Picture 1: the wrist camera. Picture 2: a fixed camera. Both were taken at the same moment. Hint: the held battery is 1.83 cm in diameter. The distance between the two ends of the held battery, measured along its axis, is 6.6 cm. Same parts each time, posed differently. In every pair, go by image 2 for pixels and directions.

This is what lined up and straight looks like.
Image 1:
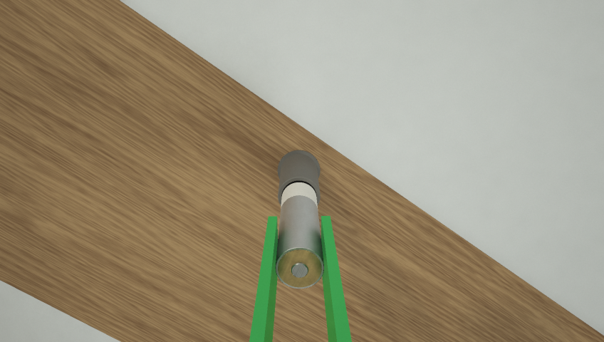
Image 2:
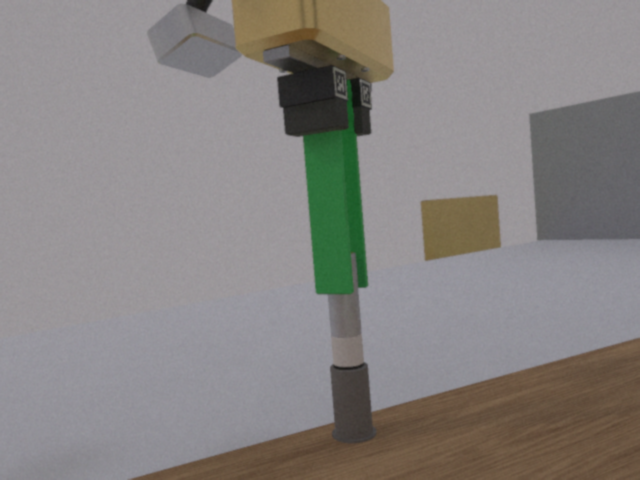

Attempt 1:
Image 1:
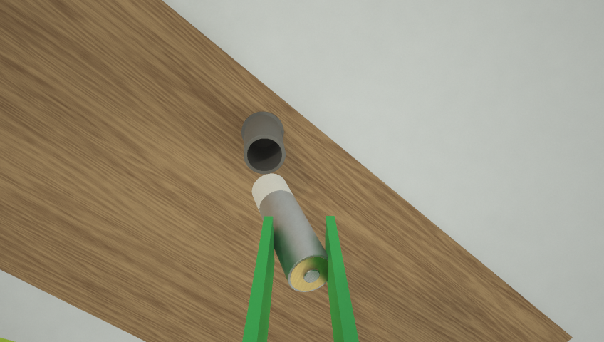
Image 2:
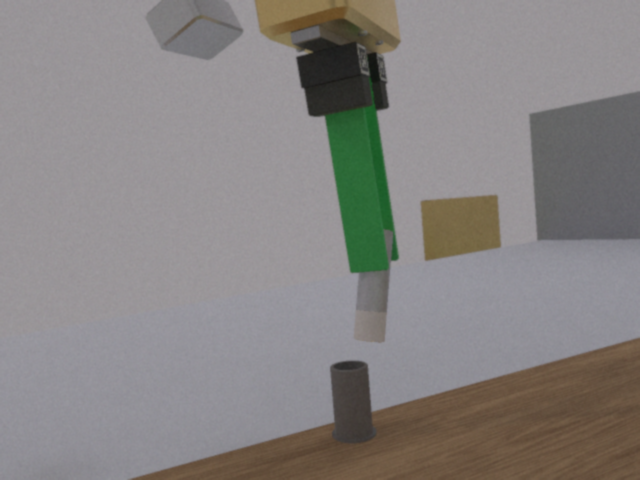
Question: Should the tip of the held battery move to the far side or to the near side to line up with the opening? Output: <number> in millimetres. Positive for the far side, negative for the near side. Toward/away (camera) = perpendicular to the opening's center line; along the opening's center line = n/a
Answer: 2.9
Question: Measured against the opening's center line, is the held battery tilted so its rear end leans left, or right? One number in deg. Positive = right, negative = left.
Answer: 9.3
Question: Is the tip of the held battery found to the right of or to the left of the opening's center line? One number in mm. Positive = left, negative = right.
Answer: -12.9
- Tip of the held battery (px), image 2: [368, 340]
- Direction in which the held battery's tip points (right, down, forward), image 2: [-0.09, 0.99, -0.11]
